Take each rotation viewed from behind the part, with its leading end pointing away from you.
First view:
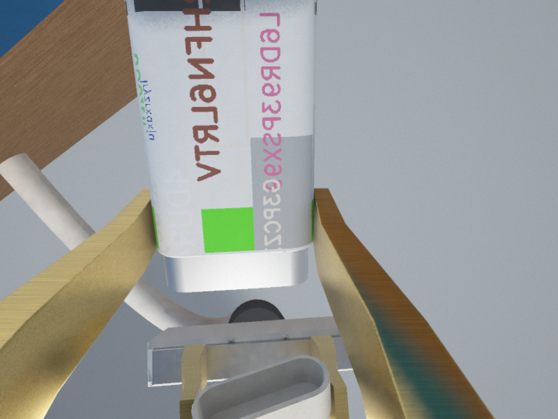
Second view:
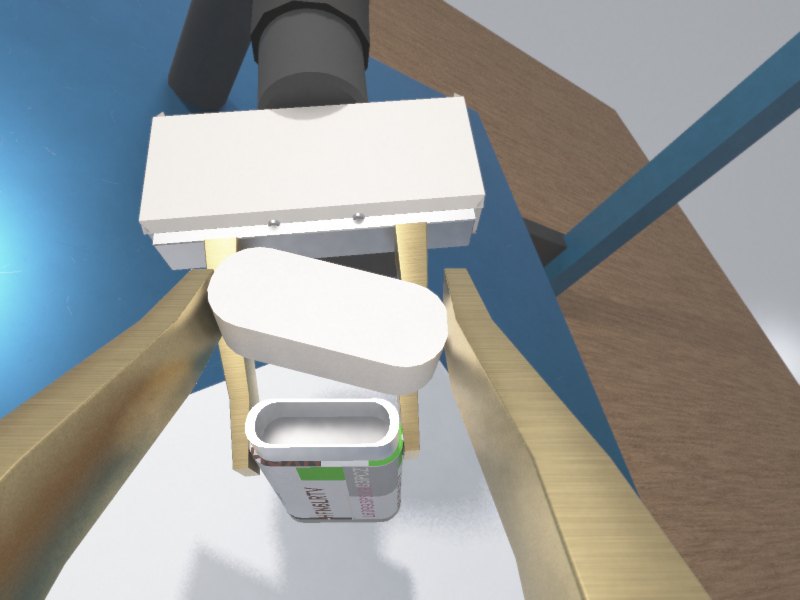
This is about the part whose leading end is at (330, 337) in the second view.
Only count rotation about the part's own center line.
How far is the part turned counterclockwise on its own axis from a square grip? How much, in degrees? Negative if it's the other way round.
-14

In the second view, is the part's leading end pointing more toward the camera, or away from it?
Away
